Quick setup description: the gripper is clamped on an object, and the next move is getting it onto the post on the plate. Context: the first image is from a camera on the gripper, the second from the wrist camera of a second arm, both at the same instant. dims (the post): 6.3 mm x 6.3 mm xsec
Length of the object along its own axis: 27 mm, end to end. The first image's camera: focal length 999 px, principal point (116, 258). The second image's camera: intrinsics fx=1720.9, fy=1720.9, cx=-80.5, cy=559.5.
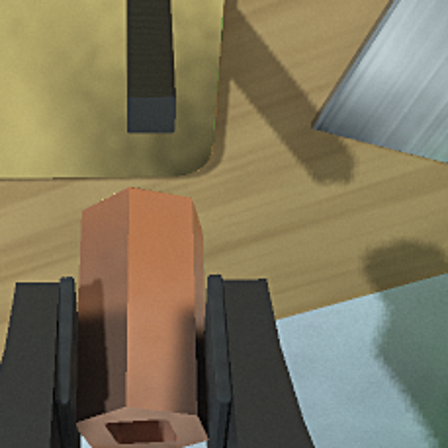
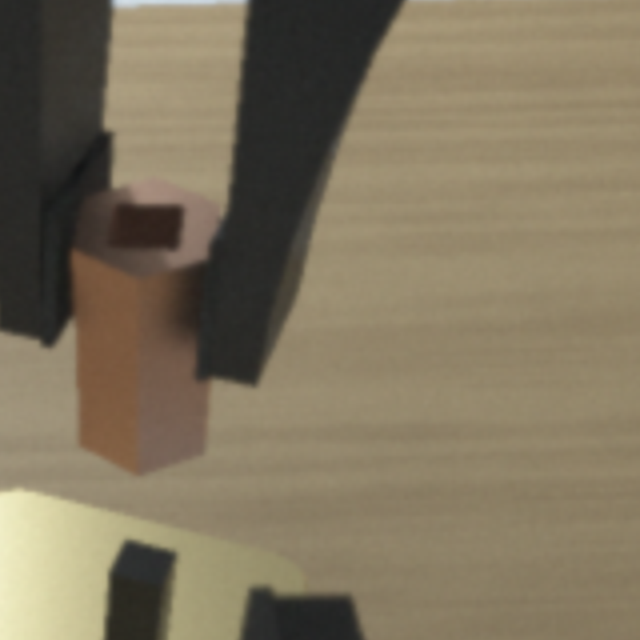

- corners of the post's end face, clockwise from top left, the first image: (126, 97), (176, 96), (175, 133), (127, 133)
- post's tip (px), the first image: (151, 115)
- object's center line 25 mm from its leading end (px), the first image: (142, 418)
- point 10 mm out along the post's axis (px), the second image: (150, 491)
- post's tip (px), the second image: (143, 561)
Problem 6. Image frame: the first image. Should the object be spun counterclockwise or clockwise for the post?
Clockwise
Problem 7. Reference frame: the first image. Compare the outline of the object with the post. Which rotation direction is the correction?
Clockwise
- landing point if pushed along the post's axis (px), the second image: (132, 558)
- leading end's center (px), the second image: (145, 426)
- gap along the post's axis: 18.3 mm
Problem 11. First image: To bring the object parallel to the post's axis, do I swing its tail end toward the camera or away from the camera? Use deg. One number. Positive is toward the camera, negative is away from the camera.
10
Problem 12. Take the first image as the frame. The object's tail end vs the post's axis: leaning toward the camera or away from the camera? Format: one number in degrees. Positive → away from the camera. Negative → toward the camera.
10
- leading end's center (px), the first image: (143, 219)
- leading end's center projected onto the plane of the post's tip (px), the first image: (141, 115)
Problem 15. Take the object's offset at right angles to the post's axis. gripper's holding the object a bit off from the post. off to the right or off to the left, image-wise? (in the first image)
to the left
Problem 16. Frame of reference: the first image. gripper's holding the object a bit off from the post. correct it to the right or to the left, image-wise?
to the right
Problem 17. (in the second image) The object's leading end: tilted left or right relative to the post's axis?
right
